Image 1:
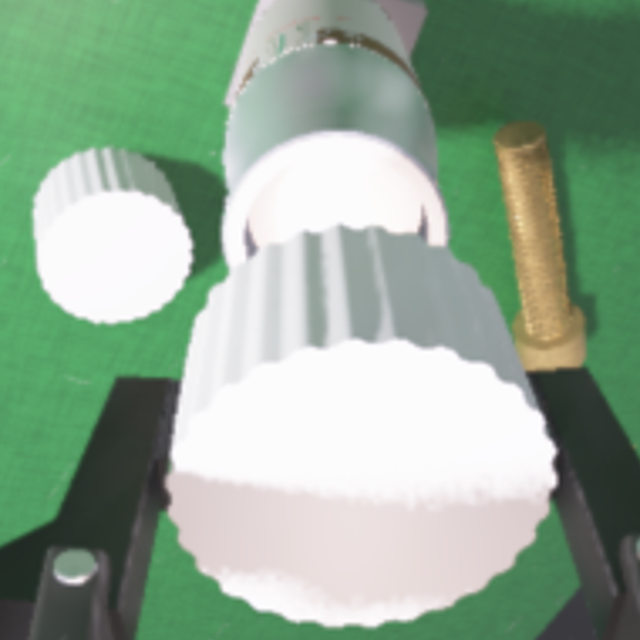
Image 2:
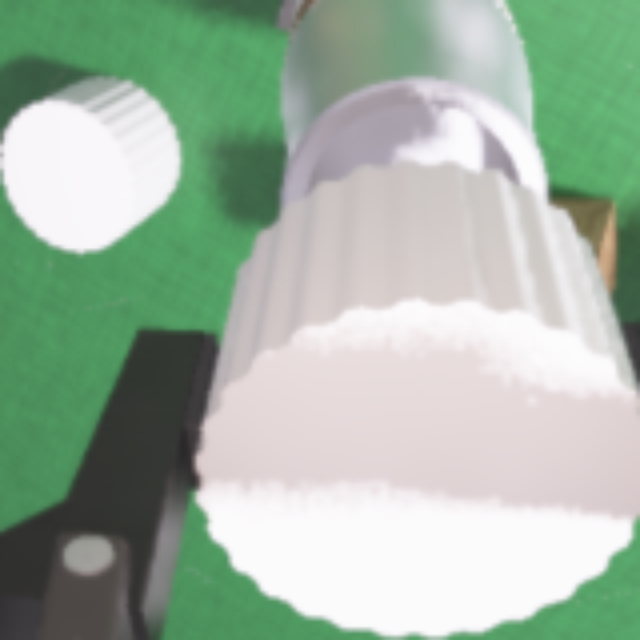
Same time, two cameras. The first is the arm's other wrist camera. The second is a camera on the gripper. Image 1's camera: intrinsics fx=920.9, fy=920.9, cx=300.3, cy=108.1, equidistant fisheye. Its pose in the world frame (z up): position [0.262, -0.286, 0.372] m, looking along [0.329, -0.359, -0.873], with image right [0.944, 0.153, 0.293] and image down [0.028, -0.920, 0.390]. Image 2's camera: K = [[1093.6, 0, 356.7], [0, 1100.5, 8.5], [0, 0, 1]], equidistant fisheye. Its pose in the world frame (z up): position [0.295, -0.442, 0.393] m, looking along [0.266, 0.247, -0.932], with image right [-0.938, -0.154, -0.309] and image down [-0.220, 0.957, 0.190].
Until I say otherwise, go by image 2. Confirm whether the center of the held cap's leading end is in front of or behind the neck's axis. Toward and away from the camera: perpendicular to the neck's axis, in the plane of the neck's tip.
in front
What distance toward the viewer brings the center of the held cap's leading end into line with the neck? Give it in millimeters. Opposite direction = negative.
-2.7
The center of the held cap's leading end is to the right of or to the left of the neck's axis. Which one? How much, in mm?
0.8 mm left
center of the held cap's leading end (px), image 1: [349, 366]
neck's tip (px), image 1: [336, 240]
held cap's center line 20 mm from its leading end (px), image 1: [357, 448]
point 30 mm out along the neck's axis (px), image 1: [341, 322]
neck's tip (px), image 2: [415, 205]
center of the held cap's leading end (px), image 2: [419, 328]
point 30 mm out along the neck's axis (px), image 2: [424, 307]
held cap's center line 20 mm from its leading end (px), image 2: [423, 426]
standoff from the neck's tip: 38.8 mm
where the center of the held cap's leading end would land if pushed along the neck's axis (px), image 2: [409, 190]
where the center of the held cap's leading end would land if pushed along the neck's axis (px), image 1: [341, 252]
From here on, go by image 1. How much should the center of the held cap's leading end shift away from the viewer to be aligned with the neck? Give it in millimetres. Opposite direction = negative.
-2.7
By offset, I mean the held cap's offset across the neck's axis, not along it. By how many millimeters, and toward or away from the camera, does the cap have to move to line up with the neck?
2.7 mm toward the camera.
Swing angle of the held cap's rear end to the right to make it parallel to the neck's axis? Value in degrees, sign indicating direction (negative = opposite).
-1
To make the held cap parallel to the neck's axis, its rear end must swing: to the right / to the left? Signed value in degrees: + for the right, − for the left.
-1
